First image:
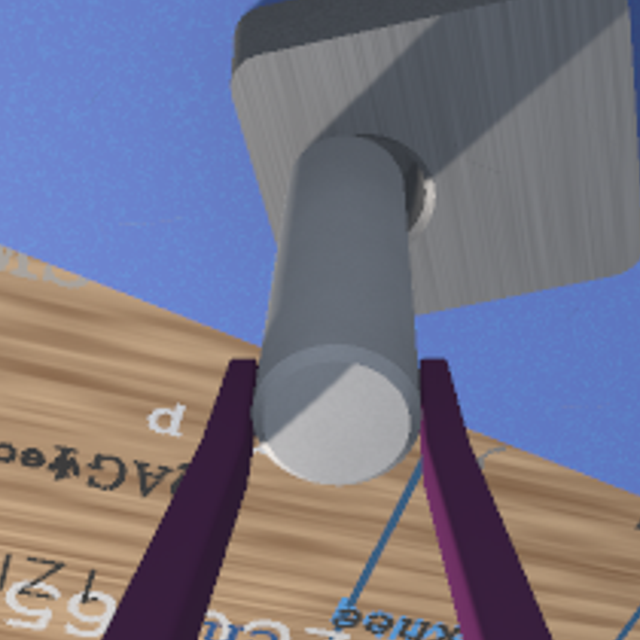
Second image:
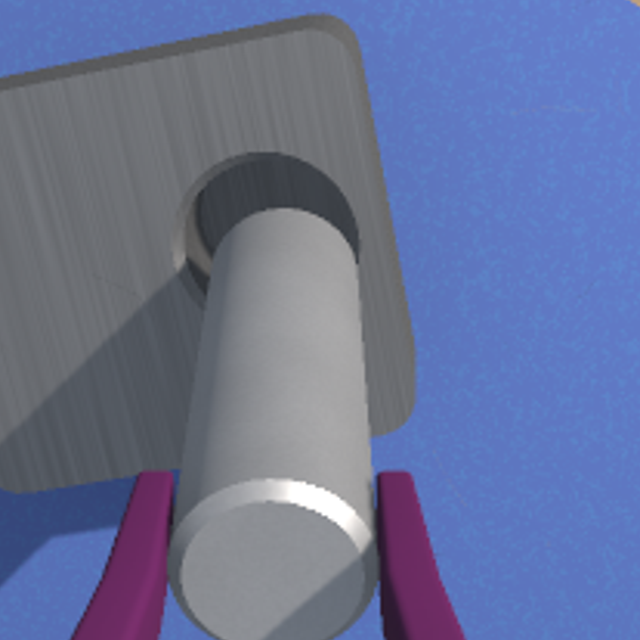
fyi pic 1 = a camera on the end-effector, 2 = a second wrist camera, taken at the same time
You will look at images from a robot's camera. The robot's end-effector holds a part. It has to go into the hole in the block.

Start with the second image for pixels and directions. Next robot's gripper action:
Swing the part's rear end 6 degrees left and 6 degrees toward the camera, pivoting on its tip. Move the part 5.2 mm left and 3.4 mm toward the camera. Then guide it straight in.
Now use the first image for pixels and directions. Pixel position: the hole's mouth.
(361, 200)
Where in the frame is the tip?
(345, 187)
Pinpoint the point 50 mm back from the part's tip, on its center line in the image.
(342, 283)
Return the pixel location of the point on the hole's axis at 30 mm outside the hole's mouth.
(369, 269)
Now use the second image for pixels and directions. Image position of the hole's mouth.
(265, 246)
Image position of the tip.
(284, 273)
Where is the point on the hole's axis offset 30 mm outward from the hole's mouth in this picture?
(248, 290)
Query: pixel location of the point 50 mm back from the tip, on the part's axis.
(279, 396)
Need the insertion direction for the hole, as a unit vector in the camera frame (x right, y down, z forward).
[0.07, -0.36, 0.93]
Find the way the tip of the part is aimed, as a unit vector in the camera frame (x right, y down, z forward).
[0.00, -0.48, 0.88]
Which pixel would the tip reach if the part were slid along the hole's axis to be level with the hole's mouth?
(285, 271)
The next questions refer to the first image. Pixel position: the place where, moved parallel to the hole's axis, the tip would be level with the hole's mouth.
(345, 183)
